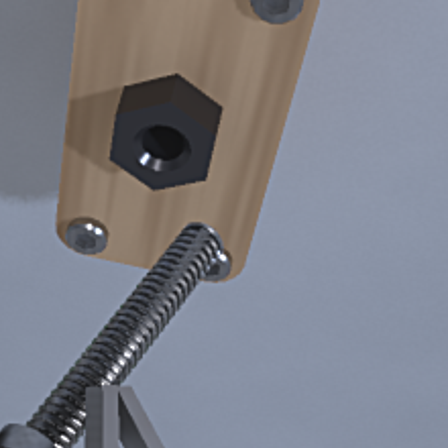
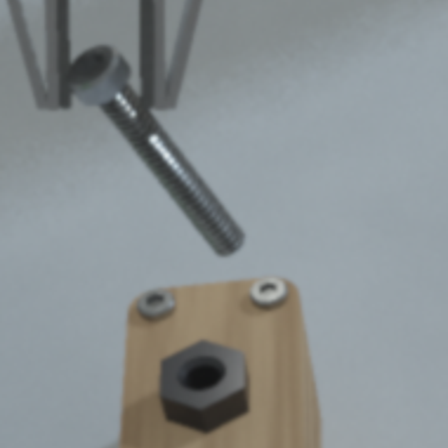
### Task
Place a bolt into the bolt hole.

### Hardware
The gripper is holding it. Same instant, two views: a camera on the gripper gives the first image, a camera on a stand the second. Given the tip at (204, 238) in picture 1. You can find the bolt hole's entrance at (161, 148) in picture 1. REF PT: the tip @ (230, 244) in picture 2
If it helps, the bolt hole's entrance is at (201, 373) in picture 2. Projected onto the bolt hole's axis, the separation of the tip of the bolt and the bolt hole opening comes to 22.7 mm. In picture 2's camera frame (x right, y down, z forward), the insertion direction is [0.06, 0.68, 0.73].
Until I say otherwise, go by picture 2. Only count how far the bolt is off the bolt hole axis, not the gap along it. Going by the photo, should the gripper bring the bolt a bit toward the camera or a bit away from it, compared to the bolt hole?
A bit toward the camera, 5 mm.

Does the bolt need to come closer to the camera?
Yes.

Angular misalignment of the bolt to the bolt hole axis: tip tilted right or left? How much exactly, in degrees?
right, 20°

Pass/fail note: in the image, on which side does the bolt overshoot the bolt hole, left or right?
Right

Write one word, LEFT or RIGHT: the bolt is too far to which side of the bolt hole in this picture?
RIGHT
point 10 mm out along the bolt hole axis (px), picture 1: (149, 195)
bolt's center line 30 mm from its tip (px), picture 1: (77, 399)
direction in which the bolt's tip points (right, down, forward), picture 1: [0.53, -0.68, 0.51]
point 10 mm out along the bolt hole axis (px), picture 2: (191, 332)
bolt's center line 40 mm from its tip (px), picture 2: (100, 77)
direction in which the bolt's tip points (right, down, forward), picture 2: [0.40, 0.57, 0.72]
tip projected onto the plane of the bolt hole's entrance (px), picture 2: (250, 340)
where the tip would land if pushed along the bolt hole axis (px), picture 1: (228, 124)

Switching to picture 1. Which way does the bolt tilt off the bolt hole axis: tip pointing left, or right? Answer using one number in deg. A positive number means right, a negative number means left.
20

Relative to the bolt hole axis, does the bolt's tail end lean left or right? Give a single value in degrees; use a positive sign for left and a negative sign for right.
20
